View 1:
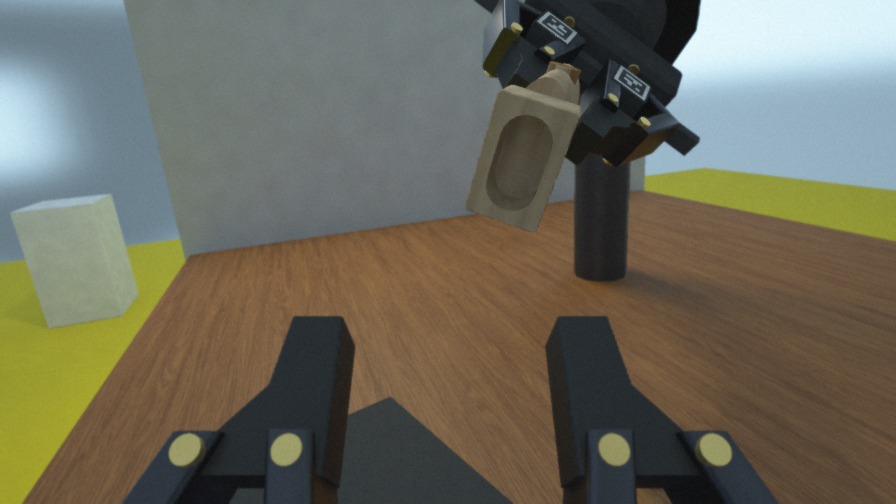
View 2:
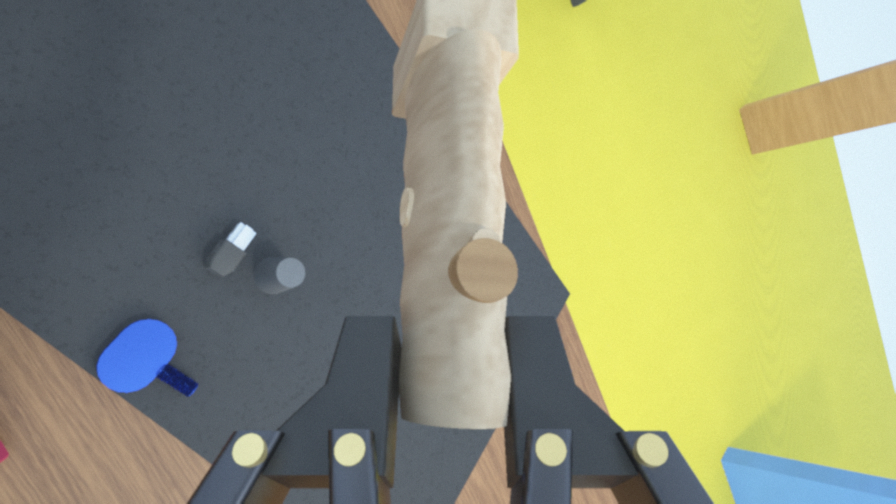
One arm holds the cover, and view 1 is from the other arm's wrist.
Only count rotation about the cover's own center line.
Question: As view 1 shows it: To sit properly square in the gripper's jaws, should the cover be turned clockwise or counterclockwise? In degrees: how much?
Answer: Clockwise, 18°
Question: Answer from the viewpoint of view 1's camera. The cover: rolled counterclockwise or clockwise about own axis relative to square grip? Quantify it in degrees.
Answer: Counterclockwise, 18°
